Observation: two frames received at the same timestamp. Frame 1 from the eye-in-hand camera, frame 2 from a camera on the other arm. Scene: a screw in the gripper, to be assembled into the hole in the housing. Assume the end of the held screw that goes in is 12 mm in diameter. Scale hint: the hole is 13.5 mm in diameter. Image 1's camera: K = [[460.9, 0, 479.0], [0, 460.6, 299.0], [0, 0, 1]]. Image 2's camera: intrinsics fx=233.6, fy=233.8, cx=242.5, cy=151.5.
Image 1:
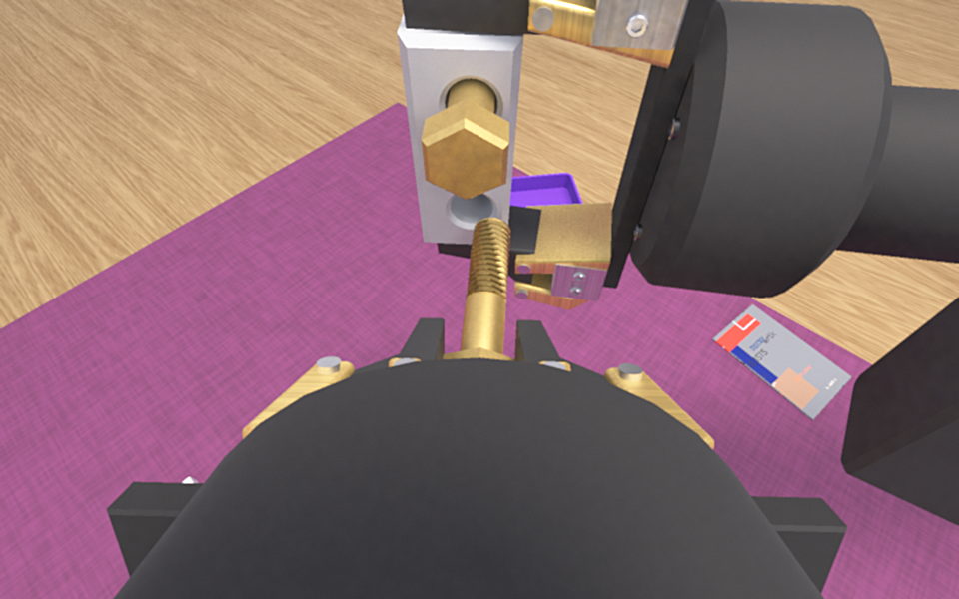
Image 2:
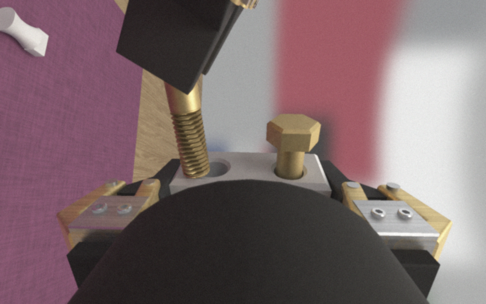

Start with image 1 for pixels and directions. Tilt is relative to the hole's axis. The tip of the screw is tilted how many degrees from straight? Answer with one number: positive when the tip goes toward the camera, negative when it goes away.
+3°
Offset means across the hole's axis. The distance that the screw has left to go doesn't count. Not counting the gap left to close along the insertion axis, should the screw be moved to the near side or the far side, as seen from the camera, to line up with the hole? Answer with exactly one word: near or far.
near
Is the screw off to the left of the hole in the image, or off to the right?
It's off to the right.
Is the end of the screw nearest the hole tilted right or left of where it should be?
right
